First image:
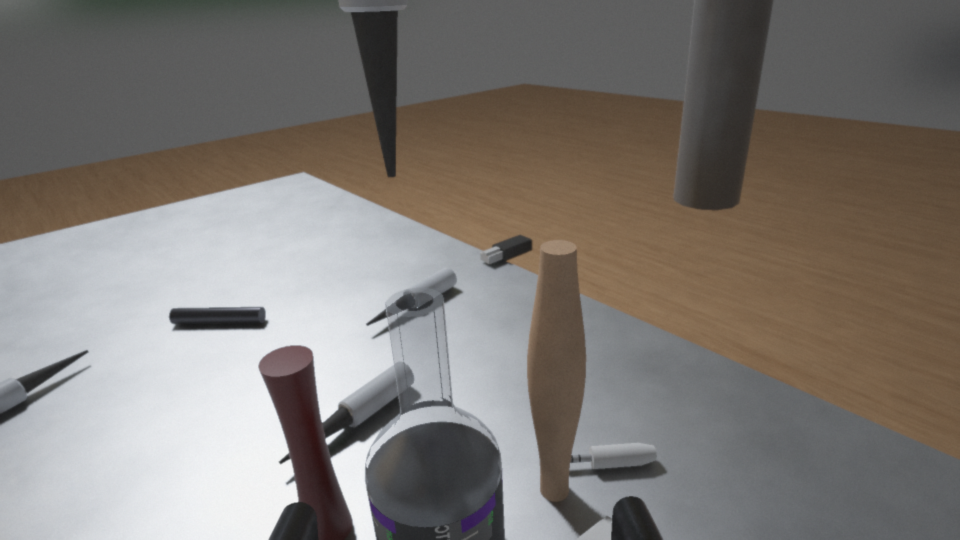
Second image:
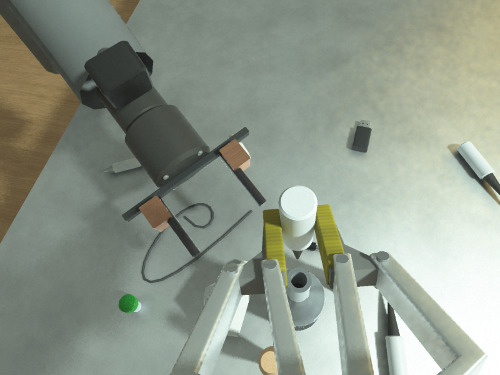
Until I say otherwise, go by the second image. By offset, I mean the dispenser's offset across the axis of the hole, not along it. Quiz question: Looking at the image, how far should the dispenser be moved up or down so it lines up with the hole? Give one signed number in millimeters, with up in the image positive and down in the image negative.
-4.9 mm
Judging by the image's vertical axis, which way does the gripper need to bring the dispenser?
Down
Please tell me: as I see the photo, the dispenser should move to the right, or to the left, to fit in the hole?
To the right
